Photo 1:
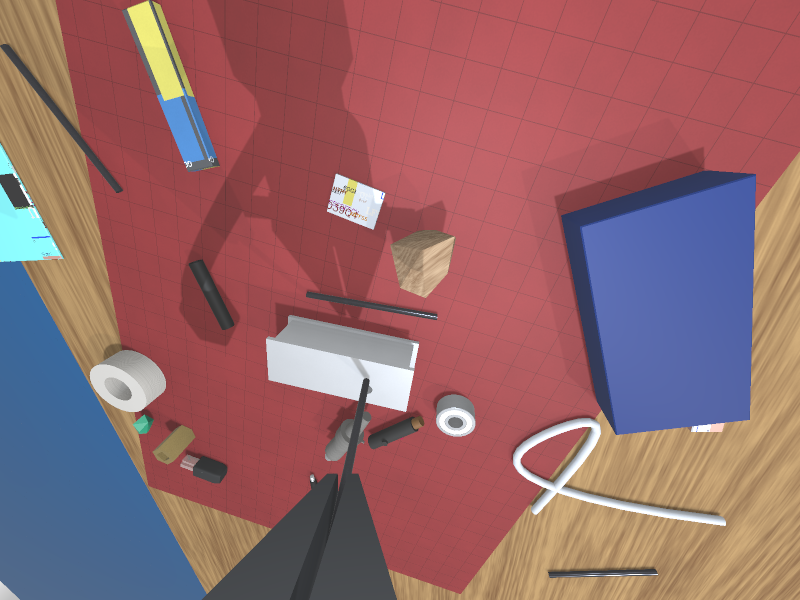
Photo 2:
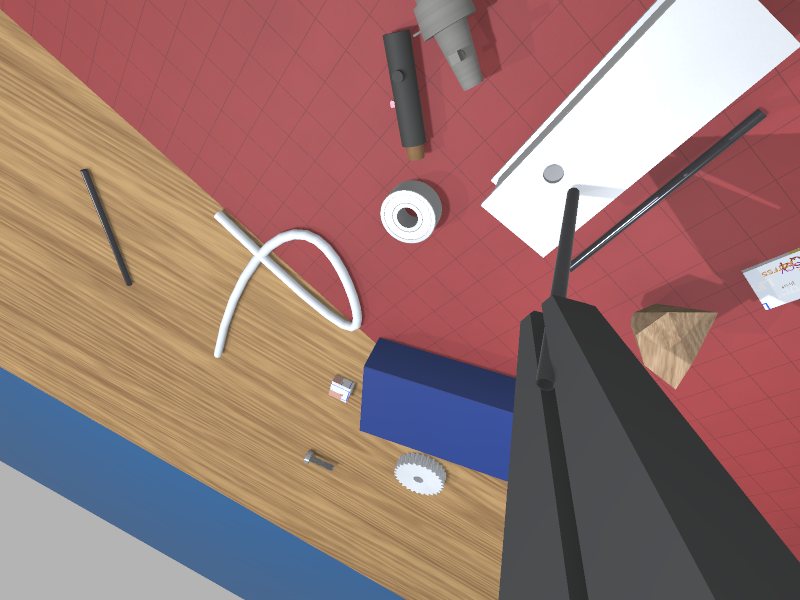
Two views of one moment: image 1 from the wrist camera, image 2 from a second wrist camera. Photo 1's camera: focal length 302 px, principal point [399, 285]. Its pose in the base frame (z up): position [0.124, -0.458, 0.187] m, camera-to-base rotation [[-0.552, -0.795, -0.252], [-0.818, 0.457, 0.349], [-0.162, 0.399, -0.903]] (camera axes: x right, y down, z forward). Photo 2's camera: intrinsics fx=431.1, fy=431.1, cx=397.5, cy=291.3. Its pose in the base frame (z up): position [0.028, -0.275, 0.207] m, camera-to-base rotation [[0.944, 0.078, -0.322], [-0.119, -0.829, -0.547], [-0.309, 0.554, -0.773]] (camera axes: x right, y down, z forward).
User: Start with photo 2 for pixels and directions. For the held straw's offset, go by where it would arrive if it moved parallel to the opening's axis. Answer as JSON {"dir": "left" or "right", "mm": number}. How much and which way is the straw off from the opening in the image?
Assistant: {"dir": "right", "mm": 7.5}
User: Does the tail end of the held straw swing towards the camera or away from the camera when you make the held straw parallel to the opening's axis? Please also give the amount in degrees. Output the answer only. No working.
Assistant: 6° towards
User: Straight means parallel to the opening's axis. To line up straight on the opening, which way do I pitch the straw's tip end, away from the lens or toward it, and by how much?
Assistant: Away from the lens, 6°
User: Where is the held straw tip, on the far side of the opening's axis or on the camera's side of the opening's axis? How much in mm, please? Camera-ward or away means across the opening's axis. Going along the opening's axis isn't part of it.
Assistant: 6.9 mm to the far side
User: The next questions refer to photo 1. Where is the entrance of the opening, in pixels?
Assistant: [366, 389]
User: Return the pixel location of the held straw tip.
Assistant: [366, 380]
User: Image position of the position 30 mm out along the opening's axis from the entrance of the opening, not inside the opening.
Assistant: [353, 425]
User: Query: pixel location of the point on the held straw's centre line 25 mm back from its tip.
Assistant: [360, 410]
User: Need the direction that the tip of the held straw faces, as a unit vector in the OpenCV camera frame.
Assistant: [0.04, -0.40, 0.92]
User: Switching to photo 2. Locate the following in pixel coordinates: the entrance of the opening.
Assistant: [553, 173]
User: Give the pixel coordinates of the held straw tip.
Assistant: [573, 192]
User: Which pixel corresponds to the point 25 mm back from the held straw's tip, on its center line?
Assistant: [568, 226]
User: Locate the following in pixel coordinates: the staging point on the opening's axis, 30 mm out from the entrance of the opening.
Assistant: [550, 204]
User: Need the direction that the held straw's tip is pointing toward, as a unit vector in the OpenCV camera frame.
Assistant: [0.35, -0.63, 0.69]
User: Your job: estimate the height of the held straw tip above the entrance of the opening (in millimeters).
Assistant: 3.1
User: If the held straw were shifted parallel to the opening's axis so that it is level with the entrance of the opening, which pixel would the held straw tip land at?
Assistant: [573, 189]
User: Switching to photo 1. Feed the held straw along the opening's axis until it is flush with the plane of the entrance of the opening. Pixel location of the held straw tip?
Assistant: [367, 377]
